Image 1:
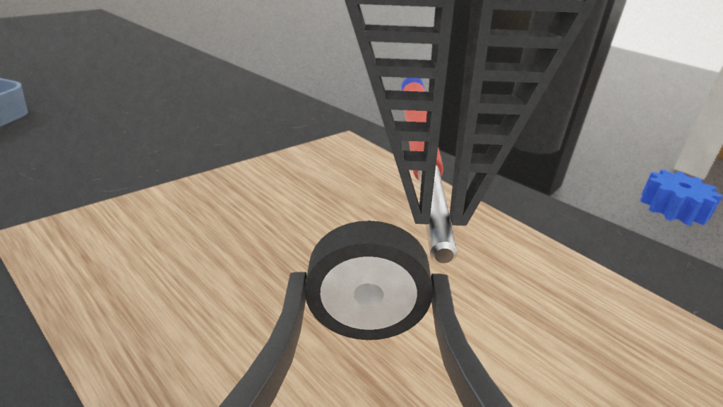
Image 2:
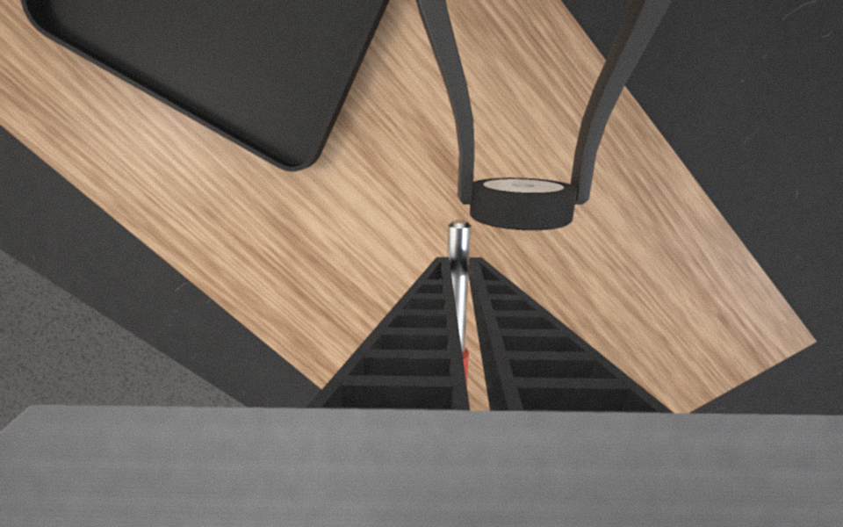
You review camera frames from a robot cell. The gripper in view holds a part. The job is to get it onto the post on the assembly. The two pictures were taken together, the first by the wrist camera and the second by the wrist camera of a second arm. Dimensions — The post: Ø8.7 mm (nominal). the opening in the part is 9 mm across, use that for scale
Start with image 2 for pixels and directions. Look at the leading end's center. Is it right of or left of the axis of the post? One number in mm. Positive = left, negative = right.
-21.8
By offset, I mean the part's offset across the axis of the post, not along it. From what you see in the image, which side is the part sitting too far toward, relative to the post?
The right
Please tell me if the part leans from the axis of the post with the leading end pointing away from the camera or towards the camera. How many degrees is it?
0 deg
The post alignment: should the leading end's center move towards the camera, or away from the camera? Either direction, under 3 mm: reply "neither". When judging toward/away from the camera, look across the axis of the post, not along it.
towards
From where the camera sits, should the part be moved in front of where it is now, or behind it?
in front
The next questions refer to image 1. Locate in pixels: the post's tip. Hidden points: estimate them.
(444, 255)
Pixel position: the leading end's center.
(368, 268)
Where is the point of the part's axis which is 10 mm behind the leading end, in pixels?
(368, 290)
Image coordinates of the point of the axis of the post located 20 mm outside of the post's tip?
(452, 300)
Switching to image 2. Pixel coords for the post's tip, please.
(459, 221)
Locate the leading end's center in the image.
(519, 217)
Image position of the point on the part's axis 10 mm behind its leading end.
(522, 191)
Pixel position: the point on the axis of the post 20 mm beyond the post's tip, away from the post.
(462, 165)
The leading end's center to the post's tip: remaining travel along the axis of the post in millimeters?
0.1 mm
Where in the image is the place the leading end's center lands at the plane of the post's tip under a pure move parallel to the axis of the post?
(519, 217)
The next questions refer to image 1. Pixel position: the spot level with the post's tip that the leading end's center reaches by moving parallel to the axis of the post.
(368, 268)
